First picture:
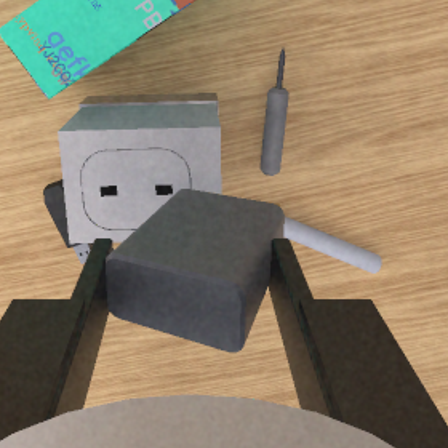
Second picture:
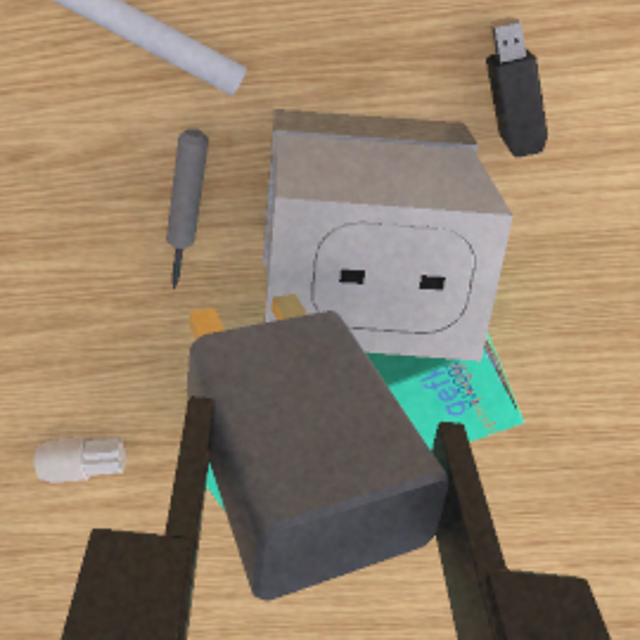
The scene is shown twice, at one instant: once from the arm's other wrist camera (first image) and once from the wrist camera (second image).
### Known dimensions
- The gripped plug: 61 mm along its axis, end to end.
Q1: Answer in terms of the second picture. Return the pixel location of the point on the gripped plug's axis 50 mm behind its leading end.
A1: x=328, y=481
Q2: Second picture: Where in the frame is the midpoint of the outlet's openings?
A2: x=392, y=279
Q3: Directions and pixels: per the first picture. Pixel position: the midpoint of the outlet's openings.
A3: x=136, y=190
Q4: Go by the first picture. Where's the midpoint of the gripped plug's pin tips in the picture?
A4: x=241, y=202
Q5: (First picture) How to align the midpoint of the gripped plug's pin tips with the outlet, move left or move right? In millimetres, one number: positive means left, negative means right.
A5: 40.1
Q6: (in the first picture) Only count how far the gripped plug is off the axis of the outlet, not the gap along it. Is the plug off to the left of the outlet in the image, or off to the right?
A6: It's off to the right.
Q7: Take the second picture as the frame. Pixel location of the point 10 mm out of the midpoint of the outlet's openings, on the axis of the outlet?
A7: x=398, y=303
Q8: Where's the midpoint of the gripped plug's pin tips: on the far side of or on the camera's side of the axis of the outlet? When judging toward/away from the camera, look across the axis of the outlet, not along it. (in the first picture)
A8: Camera's side
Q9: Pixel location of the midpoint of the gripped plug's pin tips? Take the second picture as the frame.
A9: x=242, y=307
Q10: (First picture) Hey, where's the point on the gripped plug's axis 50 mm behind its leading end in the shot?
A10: x=187, y=277
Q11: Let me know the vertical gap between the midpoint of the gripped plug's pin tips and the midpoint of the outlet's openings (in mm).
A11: 14.9 mm
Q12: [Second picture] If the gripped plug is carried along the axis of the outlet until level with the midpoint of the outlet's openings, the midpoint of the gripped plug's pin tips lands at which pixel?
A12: x=246, y=271
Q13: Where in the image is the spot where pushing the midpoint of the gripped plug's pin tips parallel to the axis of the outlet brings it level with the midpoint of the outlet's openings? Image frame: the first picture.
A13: x=237, y=185
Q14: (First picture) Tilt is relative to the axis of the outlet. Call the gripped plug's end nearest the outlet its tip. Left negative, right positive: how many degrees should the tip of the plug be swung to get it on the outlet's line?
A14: -23°
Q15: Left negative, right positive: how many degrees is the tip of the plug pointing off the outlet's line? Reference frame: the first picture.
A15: 23°
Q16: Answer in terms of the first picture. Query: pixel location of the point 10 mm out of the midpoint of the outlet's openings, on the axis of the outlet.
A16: x=133, y=201
